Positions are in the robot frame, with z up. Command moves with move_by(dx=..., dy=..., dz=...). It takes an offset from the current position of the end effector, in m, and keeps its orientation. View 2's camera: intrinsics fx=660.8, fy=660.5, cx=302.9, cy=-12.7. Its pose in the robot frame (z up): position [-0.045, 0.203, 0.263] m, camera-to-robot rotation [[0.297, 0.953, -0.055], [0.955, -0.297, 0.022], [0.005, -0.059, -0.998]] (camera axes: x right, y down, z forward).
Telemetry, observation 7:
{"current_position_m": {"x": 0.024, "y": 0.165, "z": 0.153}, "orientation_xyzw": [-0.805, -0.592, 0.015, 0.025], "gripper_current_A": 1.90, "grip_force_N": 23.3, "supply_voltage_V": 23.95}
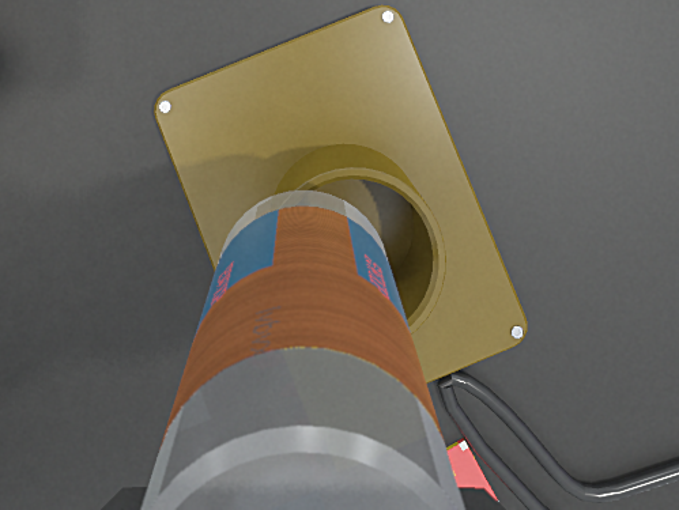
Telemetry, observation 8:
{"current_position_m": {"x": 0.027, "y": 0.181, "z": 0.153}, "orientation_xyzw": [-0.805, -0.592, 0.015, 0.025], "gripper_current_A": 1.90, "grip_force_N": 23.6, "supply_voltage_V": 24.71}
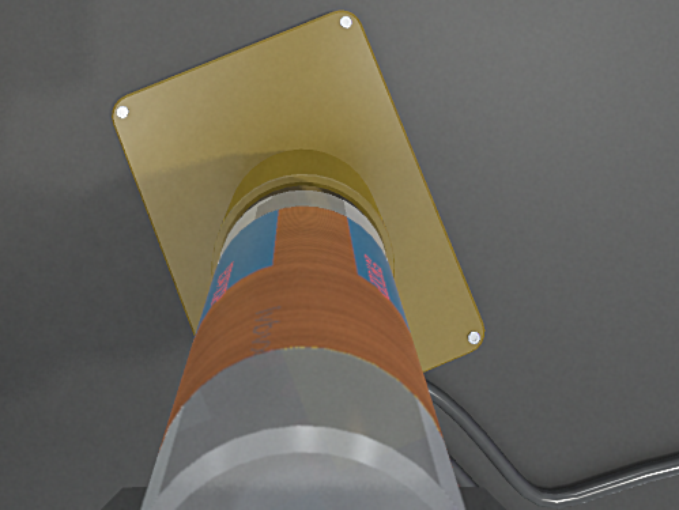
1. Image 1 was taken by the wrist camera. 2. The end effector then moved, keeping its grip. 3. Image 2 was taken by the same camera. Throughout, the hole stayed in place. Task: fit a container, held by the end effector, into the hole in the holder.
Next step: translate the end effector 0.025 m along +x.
move_by(dx=0.025, dy=0.000, dz=0.000)
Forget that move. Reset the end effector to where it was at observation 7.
move_by(dx=-0.003, dy=-0.016, dz=0.000)
